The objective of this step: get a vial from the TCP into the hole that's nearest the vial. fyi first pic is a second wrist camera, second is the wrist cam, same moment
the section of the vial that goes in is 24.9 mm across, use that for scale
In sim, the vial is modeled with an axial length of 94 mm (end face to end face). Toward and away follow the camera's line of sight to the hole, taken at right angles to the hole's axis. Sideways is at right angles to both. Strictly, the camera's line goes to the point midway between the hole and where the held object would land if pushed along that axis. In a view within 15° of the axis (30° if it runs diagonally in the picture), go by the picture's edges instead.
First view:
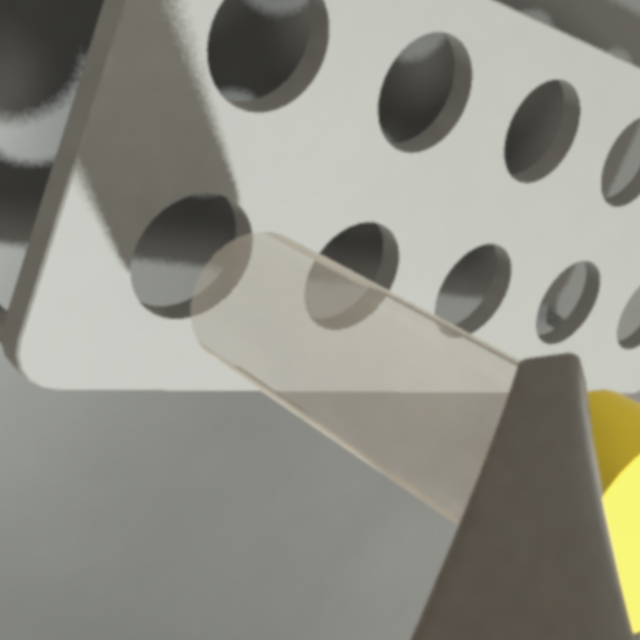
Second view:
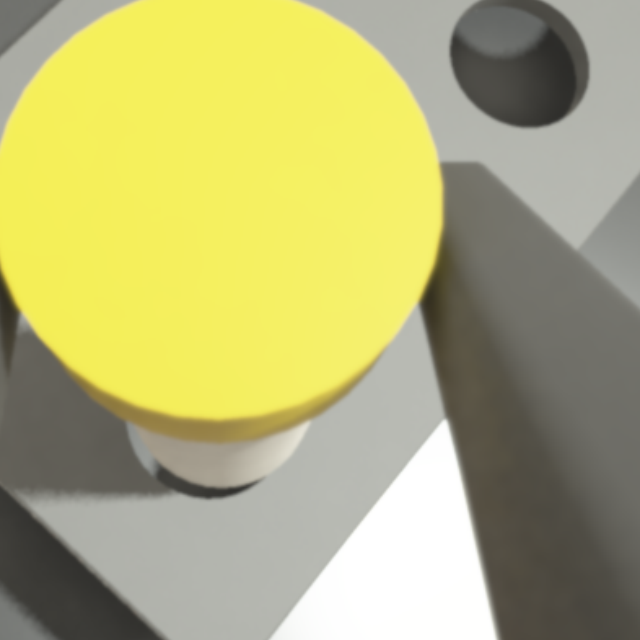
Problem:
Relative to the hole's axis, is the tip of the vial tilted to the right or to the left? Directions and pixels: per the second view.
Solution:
right

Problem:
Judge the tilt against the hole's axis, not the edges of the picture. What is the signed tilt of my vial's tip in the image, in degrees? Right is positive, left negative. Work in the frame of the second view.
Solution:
9°

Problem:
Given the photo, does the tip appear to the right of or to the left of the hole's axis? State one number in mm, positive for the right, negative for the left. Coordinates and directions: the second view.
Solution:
-1.1
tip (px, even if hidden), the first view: [252, 298]
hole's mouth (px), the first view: [194, 257]
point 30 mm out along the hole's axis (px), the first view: [294, 333]
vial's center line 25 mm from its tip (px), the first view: [336, 348]
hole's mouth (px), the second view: [209, 413]
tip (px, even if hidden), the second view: [221, 395]
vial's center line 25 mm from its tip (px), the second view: [220, 365]
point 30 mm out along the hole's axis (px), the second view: [243, 383]
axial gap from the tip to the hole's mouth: 18.4 mm
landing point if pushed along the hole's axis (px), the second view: [202, 412]
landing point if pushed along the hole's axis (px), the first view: [192, 252]

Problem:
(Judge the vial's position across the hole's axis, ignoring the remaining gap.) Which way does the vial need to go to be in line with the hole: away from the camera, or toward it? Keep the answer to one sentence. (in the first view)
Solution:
It needs to go away from the camera.
